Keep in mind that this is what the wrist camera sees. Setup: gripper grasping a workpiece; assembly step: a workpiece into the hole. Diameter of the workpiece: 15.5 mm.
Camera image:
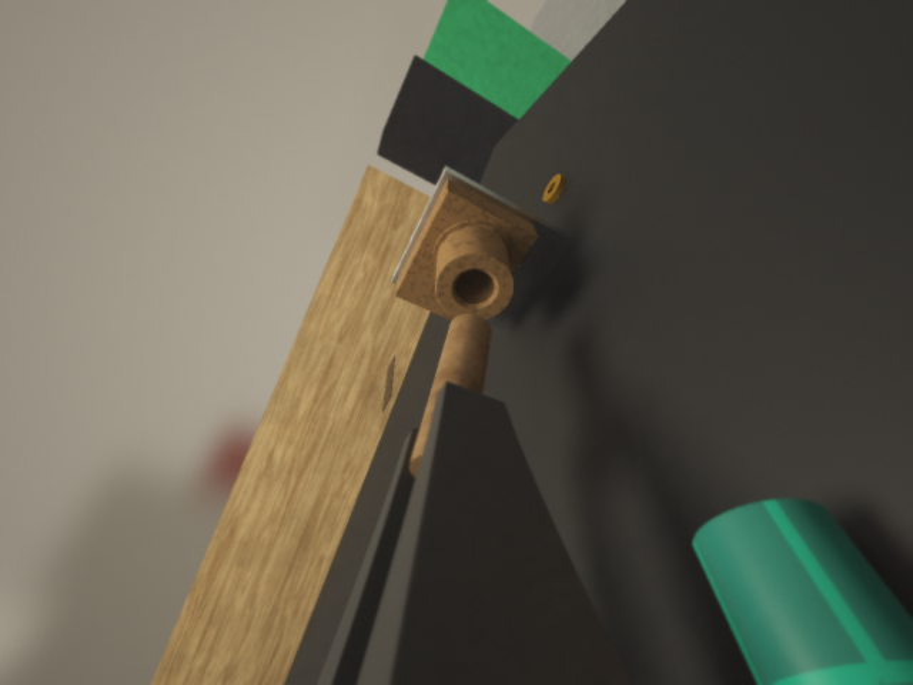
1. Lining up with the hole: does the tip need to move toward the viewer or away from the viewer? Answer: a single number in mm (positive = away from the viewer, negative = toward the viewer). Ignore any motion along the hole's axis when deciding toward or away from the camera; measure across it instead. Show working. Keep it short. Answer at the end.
Tip at (470, 331), hole at (474, 289)
Gap along the axis ≈ 21.6 mm
Pushed straight in, it lands at (468, 299)
Its miss has a component of 9.7 px away from the viewer
Scale that way ≈ 2.14 px/mm
Offset = 9.7 / 2.14 = 4.5 mm
Answer: -4.5
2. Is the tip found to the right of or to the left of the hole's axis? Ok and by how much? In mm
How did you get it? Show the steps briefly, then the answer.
Tip at (470, 331), hole at (474, 289)
Gap along the axis ≈ 21.6 mm
Pushed straight in, it lands at (468, 299)
Its miss has a component of 6.9 px to the left
Scale that way ≈ 2.49 px/mm
Offset = 6.9 / 2.49 = 2.8 mm
Answer: Left, 2.8 mm
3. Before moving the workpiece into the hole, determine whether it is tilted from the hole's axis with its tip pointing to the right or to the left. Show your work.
Tip at (470, 331)
20 mm back along its center line: (462, 368)
If it were straight, that would be at (472, 367)
The difference has a component of 10.5 px to the left
At about 3.09 px/mm, that's 10.5 / 3.09 = 3.4 mm
Its back end leans asin(3.4 / 20) = 10° that way, so its tip points to the right
Answer: Right
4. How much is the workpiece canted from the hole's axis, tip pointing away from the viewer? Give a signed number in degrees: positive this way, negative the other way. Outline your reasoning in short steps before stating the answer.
Tip at (470, 331)
20 mm back along its center line: (462, 368)
If it were straight, that would be at (472, 367)
The difference has a component of 0.8 px away from the viewer
At about 2.31 px/mm, that's 0.8 / 2.31 = 0.3 mm
Its back end leans asin(0.3 / 20) = 1° that way, so its tip points toward the viewer
Answer: -1
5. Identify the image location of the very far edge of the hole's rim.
(476, 306)
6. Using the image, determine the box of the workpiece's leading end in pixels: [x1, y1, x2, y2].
[449, 313, 491, 347]
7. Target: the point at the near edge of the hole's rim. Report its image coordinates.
(473, 271)
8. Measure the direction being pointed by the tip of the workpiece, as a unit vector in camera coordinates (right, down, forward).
[0.16, -0.63, 0.76]
